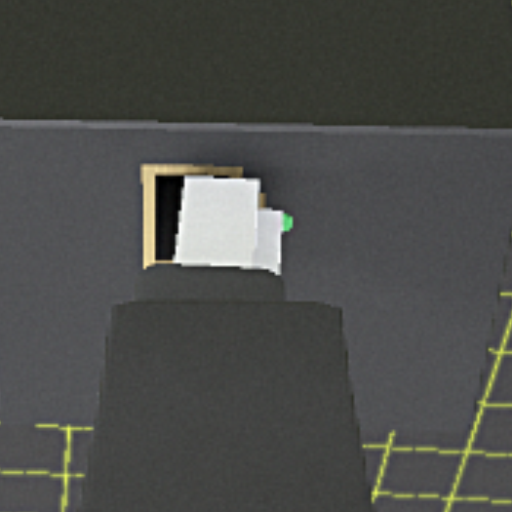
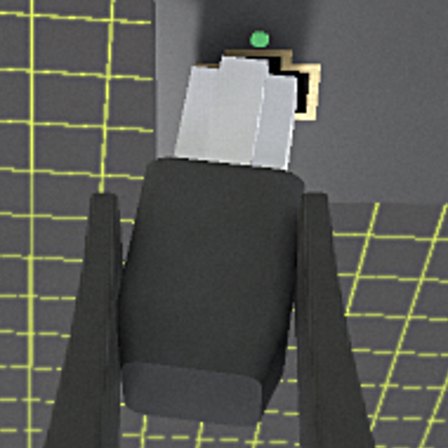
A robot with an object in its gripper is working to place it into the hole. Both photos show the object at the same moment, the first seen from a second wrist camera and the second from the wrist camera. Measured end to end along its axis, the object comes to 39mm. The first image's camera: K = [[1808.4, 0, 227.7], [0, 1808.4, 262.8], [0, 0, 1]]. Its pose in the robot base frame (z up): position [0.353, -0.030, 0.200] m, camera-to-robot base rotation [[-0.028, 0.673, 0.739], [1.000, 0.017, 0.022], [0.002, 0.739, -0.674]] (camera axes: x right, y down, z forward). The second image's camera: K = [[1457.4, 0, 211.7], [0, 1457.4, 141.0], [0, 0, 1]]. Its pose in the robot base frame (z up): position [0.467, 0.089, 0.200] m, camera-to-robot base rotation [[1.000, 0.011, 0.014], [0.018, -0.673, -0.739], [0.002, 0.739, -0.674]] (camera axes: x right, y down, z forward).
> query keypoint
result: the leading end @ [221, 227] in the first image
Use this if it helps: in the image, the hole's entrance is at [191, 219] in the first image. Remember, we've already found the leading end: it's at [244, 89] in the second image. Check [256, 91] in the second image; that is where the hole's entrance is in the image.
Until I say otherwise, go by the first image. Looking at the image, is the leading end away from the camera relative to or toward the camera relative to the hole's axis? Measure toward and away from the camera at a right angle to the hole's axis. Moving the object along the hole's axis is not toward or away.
Toward
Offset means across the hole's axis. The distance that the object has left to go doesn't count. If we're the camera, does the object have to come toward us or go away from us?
away from us
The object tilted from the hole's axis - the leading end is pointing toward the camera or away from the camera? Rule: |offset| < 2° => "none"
Away
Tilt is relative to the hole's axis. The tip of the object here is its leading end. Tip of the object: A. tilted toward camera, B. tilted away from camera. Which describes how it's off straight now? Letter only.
B
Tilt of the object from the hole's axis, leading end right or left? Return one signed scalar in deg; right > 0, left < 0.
4
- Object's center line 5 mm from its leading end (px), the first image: [218, 262]
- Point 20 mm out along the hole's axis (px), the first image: [188, 388]
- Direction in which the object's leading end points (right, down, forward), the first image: [0.06, -0.63, 0.77]
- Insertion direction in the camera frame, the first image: [0.00, -0.74, 0.67]
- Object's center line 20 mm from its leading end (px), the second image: [219, 235]
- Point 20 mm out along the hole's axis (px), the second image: [260, 228]
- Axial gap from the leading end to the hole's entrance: 2 mm
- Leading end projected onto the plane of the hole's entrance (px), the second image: [244, 74]
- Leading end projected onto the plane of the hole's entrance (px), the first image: [221, 208]
